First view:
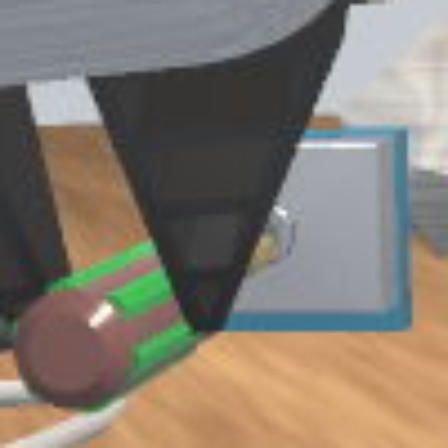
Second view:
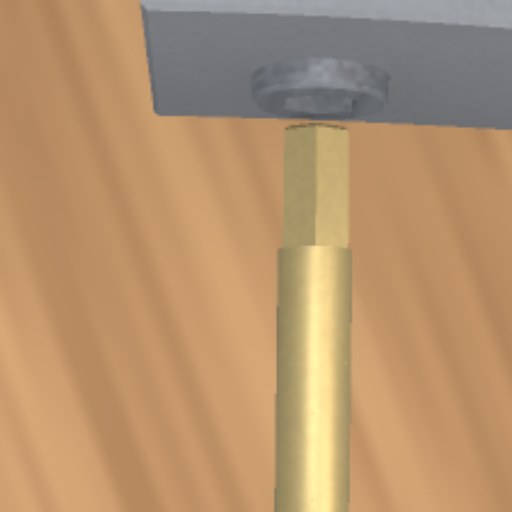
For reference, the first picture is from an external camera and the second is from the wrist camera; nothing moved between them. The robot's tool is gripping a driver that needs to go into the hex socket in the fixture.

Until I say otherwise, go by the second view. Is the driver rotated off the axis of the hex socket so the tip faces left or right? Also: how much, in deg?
0 degrees
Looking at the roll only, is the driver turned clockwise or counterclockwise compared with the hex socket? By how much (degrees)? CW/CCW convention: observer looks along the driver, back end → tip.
Counterclockwise, 5 degrees
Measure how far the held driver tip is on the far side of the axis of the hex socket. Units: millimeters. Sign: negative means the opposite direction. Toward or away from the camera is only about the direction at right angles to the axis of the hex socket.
2.5
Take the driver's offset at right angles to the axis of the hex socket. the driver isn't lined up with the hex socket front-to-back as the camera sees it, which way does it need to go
forward, toward the camera
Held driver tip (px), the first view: [261, 249]
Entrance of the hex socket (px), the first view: [263, 234]
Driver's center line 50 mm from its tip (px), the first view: [197, 283]
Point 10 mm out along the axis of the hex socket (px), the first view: [251, 240]
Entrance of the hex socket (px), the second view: [320, 104]
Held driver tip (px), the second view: [316, 129]
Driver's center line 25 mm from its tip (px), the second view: [312, 436]
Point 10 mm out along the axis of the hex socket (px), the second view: [318, 227]
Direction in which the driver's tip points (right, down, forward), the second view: [0.01, -1.00, 0.03]
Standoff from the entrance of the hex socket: 1.5 mm
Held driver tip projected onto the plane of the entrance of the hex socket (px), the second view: [316, 112]
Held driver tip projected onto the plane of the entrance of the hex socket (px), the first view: [263, 248]
